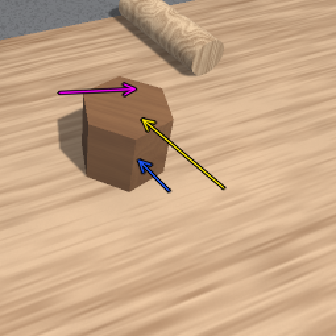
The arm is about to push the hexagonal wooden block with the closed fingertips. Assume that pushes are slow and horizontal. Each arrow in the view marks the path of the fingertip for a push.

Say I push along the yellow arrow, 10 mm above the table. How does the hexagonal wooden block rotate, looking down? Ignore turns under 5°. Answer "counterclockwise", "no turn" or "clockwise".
counterclockwise
